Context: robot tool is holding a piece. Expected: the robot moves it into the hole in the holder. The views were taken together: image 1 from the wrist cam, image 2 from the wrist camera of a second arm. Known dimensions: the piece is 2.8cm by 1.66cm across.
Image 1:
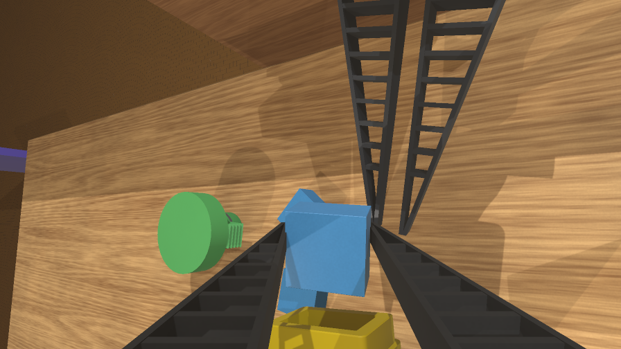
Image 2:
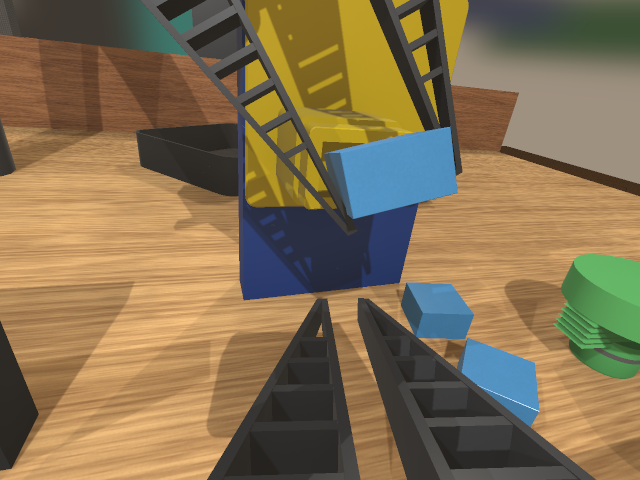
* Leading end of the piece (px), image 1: (329, 281)
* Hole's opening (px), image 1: (328, 318)
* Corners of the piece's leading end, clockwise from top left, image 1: (299, 268), (369, 276), (364, 297), (285, 287)
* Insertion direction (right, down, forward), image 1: [0.06, 0.99, -0.16]
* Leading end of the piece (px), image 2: (370, 169)
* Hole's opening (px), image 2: (360, 171)
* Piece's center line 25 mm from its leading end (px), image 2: (397, 173)
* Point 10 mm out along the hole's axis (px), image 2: (372, 179)
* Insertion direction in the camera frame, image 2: [-0.31, -0.45, 0.84]
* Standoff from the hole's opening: 14.4 mm
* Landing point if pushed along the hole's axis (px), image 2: (353, 158)
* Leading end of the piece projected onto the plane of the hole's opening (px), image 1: (331, 322)

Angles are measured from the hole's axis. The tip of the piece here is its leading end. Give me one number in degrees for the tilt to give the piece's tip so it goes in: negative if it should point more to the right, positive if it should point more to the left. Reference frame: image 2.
+10°

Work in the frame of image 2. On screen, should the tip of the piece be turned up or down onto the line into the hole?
up

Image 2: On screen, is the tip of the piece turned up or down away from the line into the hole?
down

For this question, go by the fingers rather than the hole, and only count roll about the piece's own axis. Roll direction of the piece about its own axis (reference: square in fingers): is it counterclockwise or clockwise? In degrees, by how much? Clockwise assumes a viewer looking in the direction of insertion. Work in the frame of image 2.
Clockwise, 15 degrees

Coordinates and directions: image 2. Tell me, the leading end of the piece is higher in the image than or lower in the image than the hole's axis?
Higher

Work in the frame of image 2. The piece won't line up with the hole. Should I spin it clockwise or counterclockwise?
Spin it 15° clockwise.

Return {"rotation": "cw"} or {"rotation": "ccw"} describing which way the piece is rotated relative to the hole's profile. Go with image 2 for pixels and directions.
{"rotation": "ccw"}
